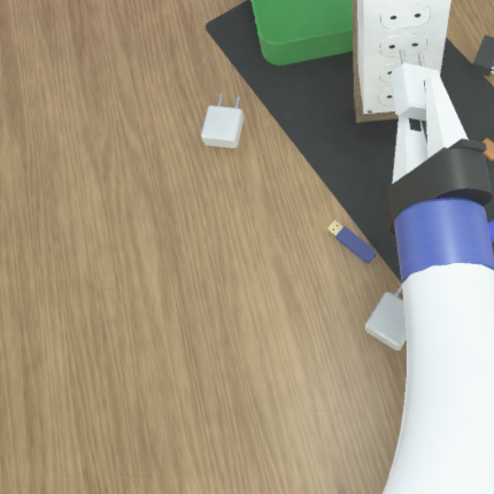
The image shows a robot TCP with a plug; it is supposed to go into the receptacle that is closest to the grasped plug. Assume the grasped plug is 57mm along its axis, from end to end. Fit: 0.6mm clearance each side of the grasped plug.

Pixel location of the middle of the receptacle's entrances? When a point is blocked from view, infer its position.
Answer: (403, 45)

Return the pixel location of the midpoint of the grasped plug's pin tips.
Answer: (411, 51)

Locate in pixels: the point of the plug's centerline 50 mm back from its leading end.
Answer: (419, 106)

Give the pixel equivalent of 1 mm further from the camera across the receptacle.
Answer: 0.7

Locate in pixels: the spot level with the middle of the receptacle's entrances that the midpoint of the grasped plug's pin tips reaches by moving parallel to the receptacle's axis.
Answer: (410, 45)

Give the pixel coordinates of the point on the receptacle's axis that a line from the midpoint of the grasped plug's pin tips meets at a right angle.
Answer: (404, 52)

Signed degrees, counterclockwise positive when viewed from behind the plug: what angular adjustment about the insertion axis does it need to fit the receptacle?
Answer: +32.3

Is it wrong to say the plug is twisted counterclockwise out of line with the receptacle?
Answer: Yes

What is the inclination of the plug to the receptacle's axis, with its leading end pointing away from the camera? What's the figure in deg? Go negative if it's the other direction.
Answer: -3.0

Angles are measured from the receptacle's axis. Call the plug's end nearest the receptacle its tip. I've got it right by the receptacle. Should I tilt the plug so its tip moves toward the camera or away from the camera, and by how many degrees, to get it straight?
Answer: Tip away from the camera, 3.0°
